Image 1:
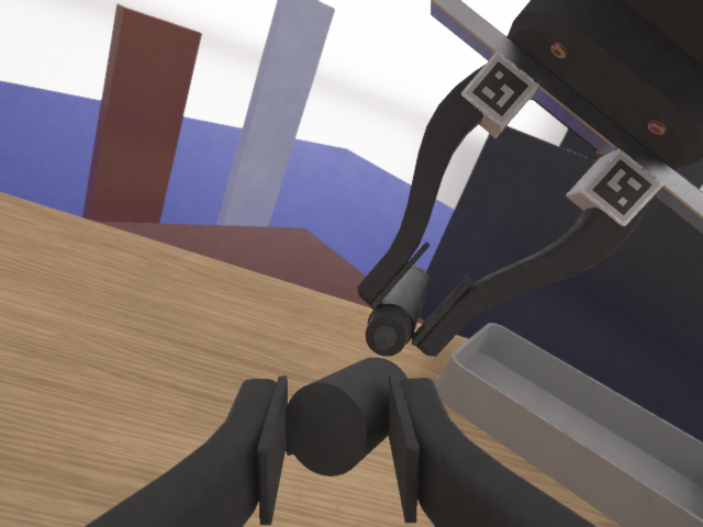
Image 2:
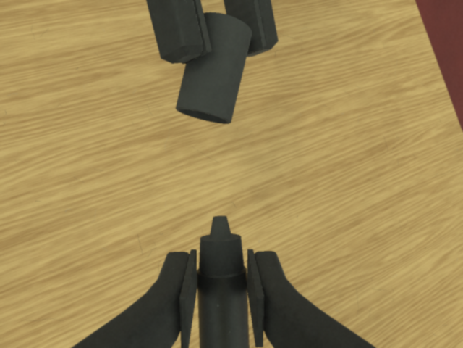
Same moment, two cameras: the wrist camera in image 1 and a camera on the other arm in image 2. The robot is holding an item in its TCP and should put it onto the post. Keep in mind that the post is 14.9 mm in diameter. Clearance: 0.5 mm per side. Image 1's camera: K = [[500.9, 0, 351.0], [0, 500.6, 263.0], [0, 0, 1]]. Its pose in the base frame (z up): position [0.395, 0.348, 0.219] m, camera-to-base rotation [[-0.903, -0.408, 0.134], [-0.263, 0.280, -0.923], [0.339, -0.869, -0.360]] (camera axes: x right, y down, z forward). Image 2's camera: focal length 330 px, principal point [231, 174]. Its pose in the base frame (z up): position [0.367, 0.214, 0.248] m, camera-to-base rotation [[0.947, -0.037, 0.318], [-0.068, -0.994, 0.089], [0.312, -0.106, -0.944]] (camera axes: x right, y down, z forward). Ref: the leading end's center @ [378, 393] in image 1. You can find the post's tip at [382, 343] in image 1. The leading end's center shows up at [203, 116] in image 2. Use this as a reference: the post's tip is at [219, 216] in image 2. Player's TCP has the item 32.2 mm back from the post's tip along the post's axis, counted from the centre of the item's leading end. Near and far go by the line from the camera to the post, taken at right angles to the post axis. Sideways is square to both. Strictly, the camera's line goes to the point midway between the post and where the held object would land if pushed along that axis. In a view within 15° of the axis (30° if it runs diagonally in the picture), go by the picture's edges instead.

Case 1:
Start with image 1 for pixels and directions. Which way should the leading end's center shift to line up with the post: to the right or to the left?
Left
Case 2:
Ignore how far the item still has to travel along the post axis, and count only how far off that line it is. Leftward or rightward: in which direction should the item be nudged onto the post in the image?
Leftward
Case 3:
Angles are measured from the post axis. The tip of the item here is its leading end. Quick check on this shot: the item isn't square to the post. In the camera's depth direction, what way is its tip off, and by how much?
Away from the camera, 5°
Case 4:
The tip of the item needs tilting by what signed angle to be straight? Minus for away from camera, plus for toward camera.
+5°
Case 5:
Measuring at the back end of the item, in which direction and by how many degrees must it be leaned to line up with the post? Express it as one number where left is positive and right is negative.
-14°
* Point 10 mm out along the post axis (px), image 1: [376, 355]
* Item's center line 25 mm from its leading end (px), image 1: [332, 423]
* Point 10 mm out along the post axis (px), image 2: [218, 185]
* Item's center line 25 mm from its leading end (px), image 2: [221, 39]
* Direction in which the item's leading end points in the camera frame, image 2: [-0.23, 0.97, 0.01]
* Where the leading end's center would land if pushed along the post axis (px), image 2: [207, 218]
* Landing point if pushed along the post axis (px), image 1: [396, 347]
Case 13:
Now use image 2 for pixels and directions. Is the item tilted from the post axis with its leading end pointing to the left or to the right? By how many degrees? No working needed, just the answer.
Left, 15°
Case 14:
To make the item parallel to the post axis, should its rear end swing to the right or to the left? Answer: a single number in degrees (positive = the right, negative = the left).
-15
